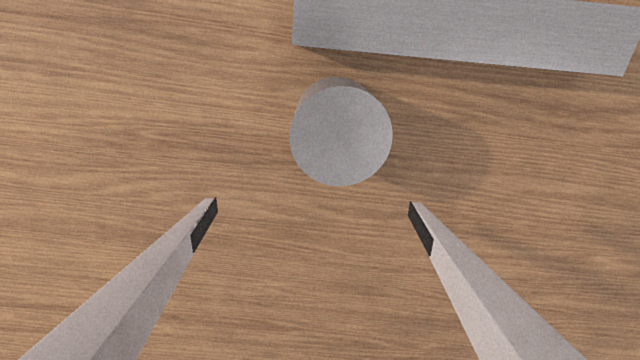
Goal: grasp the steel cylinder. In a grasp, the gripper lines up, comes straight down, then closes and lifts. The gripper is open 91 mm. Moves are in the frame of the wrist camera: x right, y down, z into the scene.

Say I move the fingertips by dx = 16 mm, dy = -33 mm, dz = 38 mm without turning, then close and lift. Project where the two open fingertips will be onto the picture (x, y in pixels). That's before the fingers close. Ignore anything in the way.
(264, 143) and (416, 147)

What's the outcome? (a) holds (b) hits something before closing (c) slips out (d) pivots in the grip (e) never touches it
e

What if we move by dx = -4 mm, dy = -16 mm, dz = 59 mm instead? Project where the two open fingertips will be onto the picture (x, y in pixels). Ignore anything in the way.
(239, 173) and (377, 175)

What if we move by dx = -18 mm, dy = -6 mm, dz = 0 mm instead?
(179, 191) and (370, 194)

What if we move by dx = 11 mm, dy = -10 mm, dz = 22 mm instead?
(250, 183) and (416, 186)

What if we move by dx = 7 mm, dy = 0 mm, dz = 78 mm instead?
(262, 196) and (388, 198)

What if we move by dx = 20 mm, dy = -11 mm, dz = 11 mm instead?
(263, 180) and (441, 184)

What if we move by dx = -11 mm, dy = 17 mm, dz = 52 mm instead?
(225, 224) and (368, 226)

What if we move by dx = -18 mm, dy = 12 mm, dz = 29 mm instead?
(201, 222) and (362, 225)

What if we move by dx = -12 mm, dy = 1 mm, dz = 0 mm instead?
(192, 206) and (384, 210)
